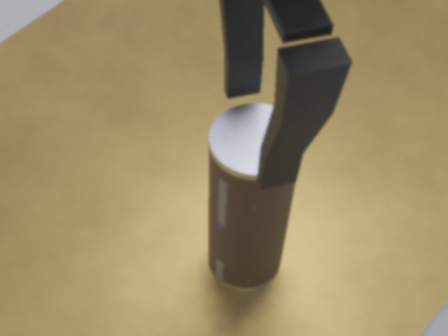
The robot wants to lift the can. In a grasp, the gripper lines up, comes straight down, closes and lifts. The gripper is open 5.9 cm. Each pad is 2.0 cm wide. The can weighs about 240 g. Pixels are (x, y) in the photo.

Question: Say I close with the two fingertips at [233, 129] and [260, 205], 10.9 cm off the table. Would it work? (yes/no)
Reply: yes
